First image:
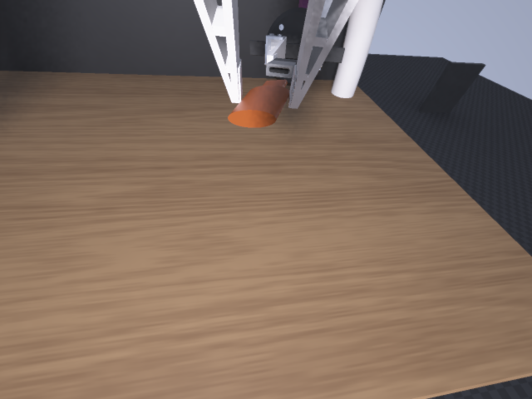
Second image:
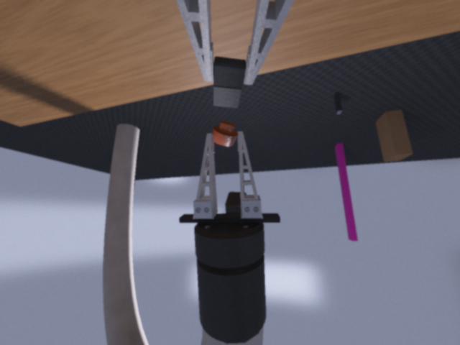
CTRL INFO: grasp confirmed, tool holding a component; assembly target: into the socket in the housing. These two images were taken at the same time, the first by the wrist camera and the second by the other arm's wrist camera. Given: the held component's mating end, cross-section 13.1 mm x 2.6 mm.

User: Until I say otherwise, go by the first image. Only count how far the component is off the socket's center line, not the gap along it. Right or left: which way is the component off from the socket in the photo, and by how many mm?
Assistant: Right, 4 mm
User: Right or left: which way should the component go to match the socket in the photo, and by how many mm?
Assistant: Left, 4 mm
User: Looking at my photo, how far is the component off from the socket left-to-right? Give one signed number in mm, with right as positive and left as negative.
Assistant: +4 mm
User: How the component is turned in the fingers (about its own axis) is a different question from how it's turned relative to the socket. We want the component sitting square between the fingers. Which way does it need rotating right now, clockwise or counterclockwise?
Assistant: It needs rotating clockwise, by 14°.
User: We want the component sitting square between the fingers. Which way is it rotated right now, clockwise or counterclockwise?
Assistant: Right now it's rotated counterclockwise, by 14°.
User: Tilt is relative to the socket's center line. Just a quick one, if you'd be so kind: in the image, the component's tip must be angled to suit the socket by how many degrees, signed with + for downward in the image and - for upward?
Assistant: +10°
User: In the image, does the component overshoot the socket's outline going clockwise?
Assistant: No.
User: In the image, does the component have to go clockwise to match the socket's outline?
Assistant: Yes.
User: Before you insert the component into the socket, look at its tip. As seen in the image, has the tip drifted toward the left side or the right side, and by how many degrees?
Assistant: The right side, 4 degrees
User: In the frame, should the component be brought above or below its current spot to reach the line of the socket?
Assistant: Above
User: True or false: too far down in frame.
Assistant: True
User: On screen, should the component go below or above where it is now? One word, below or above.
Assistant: above
